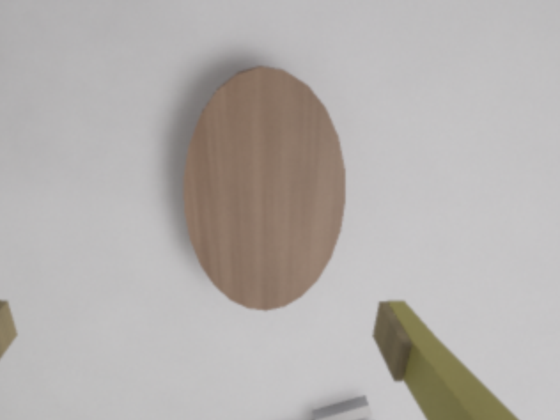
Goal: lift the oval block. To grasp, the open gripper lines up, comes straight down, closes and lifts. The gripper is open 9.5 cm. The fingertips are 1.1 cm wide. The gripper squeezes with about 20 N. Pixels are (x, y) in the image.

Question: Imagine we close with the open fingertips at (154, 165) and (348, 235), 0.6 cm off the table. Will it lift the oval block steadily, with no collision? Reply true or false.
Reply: true
